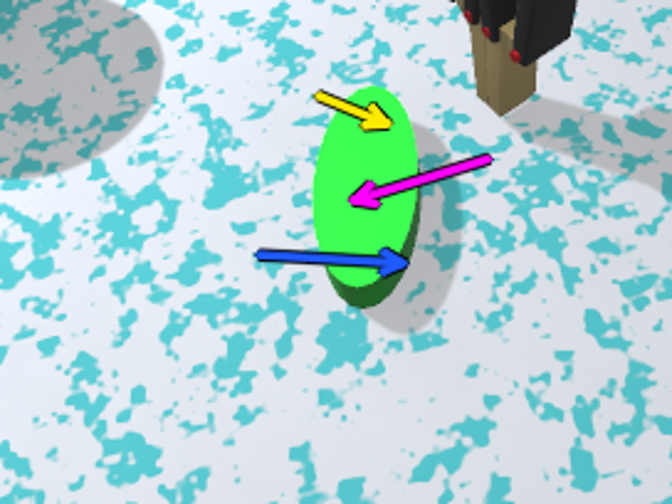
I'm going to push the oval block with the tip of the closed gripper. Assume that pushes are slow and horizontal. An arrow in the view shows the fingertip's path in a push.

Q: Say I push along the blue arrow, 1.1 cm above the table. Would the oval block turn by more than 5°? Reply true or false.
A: true
